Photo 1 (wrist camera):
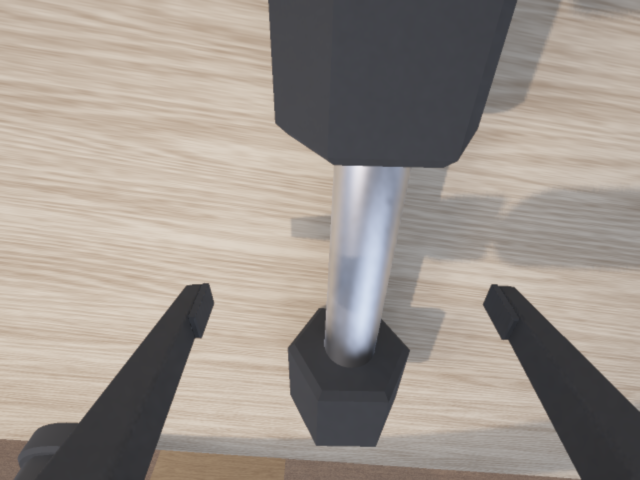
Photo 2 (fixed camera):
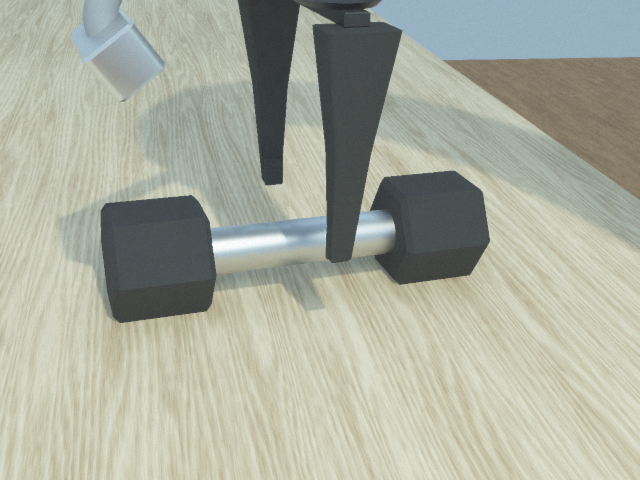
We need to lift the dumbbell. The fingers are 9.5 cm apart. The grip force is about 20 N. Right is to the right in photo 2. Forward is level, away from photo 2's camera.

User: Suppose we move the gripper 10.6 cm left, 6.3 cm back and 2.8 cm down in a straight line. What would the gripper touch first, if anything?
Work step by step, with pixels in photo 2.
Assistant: Path of the gripper's tip: [301, 217] to [66, 322]
Height above the table: 4.2 cm to 1.3 cm
After 6.7 cm, a finger hits the dumbbell at [156, 231].
Answer: The dumbbell
